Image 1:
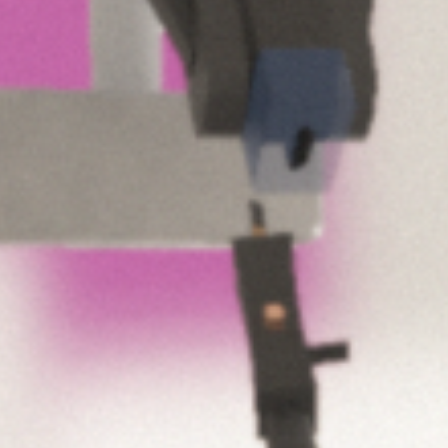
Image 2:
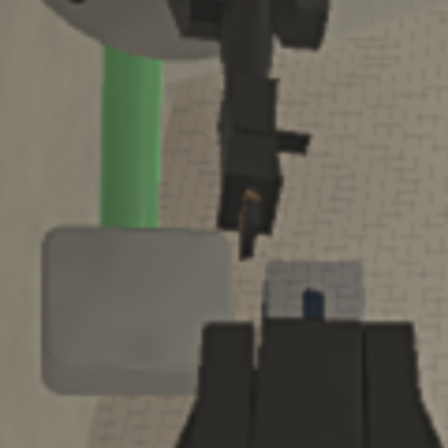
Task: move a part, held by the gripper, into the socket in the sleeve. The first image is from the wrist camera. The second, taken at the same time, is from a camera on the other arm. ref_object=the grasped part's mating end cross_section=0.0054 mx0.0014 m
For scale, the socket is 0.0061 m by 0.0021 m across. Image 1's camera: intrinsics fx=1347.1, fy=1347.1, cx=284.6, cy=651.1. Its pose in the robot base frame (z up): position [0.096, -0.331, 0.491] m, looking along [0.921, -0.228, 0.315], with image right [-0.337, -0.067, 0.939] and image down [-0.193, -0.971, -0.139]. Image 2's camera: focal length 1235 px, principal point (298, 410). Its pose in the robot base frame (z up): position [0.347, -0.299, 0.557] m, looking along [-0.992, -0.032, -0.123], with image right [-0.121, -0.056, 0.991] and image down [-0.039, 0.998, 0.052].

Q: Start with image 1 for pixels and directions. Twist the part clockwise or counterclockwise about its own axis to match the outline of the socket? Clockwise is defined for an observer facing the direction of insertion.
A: Clockwise
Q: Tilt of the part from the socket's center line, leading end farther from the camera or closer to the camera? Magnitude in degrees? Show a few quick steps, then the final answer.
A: Leading end at (256, 219)
20 mm back along its center line: (280, 376)
If it were straight, that would be at (294, 386)
The difference has a component of 12.1 px closer to the camera
At about 6.17 px/mm, that's 12.1 / 6.17 = 2.0 mm
Its back end leans asin(2.0 / 20) = 6° that way, so its leading end points farther from the camera
Answer: 6° farther
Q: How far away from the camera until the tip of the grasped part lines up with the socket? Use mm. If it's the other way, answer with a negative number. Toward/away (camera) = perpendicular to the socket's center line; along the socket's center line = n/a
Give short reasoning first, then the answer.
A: Leading end at (256, 219), socket at (302, 148)
Gap along the axis ≈ 9.7 mm
Pushed straight in, it lands at (239, 144)
Its miss has a component of 20.6 px closer to the camera
Scale that way ≈ 7.11 px/mm
Offset = 20.6 / 7.11 = 2.9 mm
Answer: +2.9
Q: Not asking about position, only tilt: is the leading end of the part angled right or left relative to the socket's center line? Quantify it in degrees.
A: 3° right
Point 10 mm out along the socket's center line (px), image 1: (321, 224)
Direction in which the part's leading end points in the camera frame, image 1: [-0.12, -0.87, 0.47]
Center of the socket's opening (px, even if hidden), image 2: (314, 311)
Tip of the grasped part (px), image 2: (249, 241)
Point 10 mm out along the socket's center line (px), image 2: (318, 236)
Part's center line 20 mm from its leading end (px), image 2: (247, 125)
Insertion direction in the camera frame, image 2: [-0.04, 0.78, -0.62]
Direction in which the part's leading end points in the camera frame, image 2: [0.04, 0.73, -0.68]
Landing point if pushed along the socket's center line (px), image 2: (242, 314)
